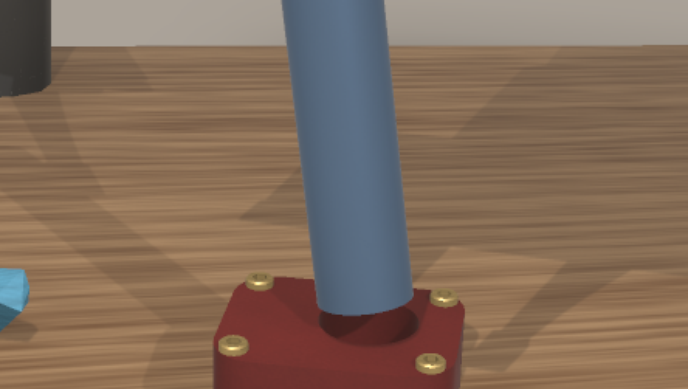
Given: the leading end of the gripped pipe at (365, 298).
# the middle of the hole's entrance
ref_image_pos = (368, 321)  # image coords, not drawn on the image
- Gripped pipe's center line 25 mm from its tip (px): (354, 195)
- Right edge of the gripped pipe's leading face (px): (413, 294)
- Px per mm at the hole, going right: 4.2
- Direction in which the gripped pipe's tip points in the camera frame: [0.09, 0.93, 0.35]
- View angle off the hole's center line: 63 degrees
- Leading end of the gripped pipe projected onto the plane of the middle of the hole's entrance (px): (364, 330)
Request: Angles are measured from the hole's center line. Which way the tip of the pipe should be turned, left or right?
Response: It should be turned to the left.
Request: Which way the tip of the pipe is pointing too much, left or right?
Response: It points too much to the right.
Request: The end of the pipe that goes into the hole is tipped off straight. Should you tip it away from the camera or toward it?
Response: away
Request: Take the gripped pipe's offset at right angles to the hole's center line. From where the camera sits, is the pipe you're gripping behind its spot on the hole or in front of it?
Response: In front
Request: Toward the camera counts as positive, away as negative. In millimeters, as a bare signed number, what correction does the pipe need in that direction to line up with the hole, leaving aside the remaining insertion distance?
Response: -5
